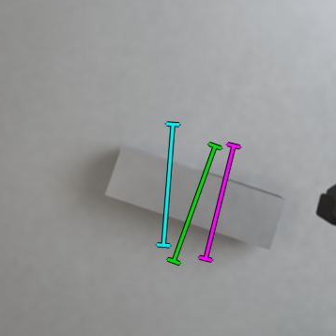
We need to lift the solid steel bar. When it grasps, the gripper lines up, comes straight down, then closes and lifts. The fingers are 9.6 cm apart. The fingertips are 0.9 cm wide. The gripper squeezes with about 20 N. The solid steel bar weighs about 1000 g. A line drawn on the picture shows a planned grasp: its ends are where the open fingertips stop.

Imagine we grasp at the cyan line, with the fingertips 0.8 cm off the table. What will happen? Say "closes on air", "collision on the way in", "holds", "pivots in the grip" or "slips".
pivots in the grip
